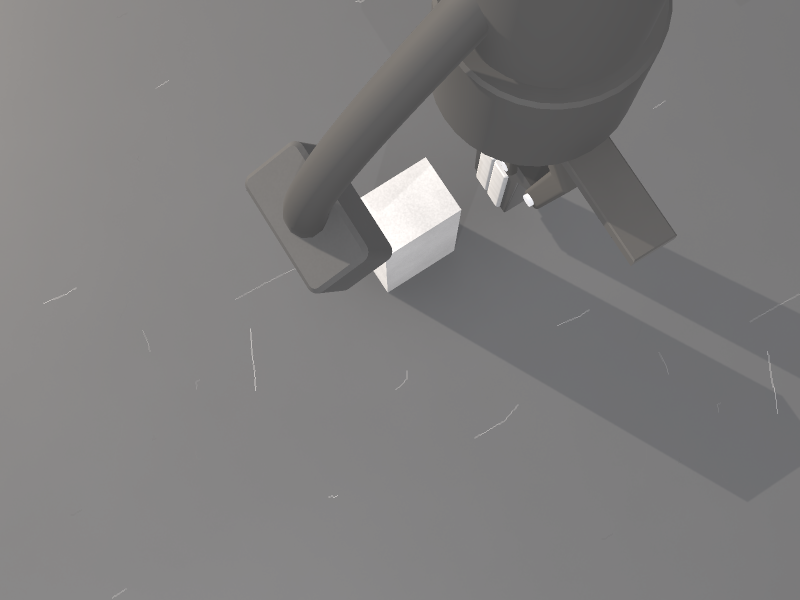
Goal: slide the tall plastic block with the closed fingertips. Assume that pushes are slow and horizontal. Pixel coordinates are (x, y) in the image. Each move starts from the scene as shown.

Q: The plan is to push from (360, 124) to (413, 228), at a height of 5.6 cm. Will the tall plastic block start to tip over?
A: Yes.

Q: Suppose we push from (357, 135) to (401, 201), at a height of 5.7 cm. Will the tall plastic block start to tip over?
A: Yes
